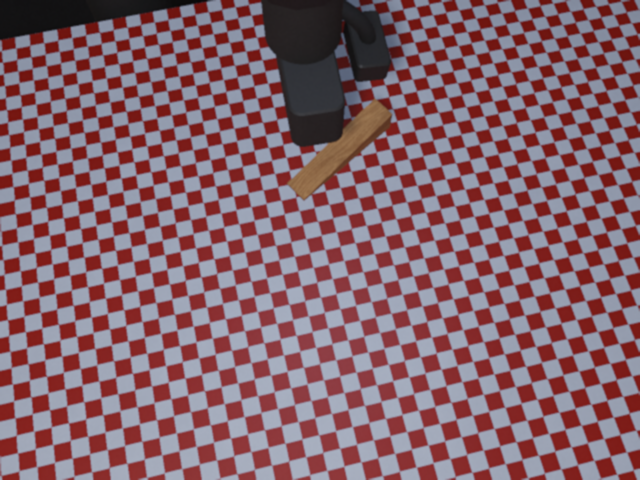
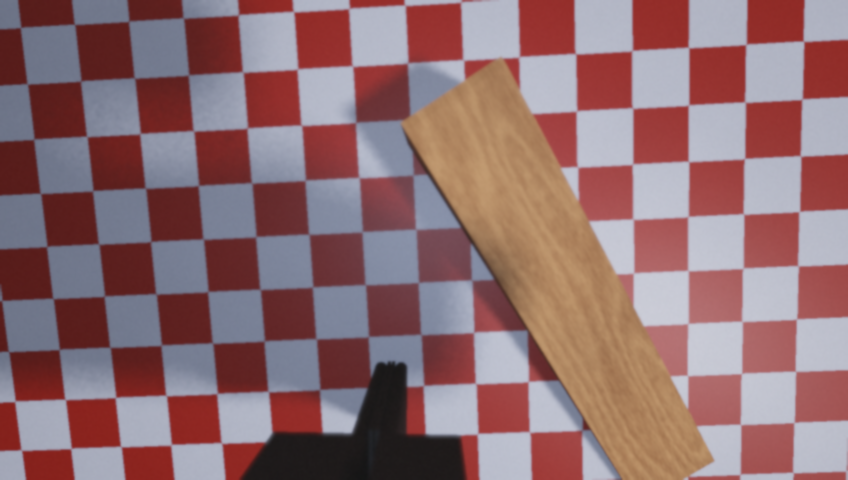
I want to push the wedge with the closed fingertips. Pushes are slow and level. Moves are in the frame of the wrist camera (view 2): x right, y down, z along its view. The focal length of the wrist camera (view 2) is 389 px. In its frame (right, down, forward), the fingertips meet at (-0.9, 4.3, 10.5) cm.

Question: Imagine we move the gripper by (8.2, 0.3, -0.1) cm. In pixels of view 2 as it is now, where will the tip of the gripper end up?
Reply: (698, 411)

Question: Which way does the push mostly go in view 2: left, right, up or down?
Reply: right

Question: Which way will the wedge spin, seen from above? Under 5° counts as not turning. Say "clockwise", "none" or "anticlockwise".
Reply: anticlockwise
